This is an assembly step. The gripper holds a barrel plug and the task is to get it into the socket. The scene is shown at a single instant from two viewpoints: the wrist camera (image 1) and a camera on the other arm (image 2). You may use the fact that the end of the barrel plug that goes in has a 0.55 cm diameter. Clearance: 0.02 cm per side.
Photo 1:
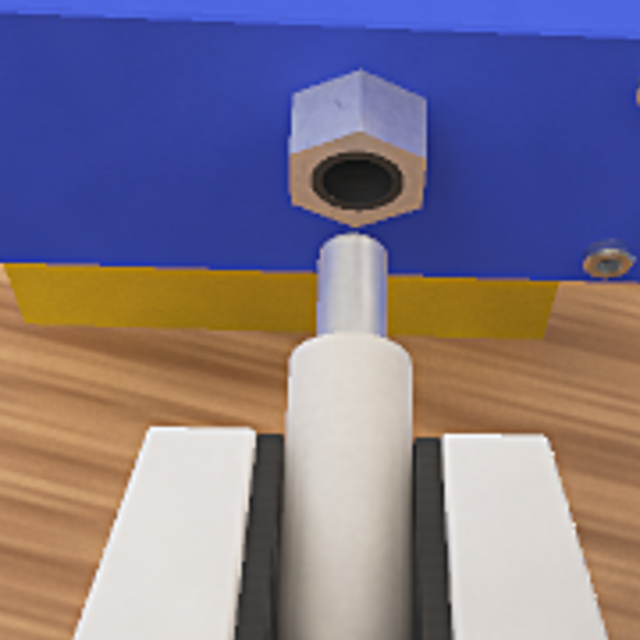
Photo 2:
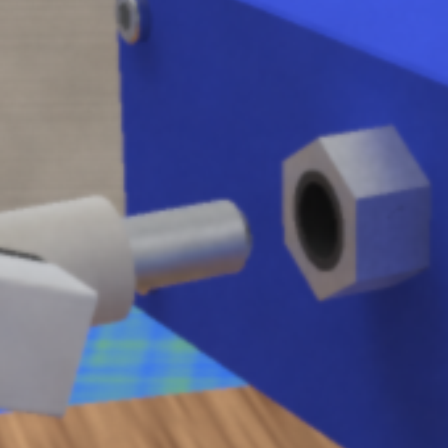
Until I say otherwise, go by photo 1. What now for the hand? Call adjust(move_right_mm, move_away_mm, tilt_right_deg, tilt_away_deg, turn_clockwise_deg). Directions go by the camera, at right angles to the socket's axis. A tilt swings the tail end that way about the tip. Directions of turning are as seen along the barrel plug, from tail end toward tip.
adjust(0.2, 0.0, 0, 0, 0)
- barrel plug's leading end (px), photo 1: [353, 247]
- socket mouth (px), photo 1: [357, 181]
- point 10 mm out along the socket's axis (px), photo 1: [355, 280]
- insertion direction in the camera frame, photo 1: [0.01, -0.85, 0.52]
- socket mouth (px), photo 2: [318, 220]
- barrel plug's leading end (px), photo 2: [239, 234]
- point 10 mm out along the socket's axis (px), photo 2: [202, 242]
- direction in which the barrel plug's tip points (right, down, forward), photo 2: [0.89, -0.23, 0.40]
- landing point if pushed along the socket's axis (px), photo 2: [317, 219]
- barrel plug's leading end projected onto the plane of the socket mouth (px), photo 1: [355, 181]

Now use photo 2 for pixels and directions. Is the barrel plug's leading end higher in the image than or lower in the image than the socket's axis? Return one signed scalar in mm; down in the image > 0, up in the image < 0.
-0.1

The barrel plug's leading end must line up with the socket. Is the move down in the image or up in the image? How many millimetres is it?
down, 0.1 mm
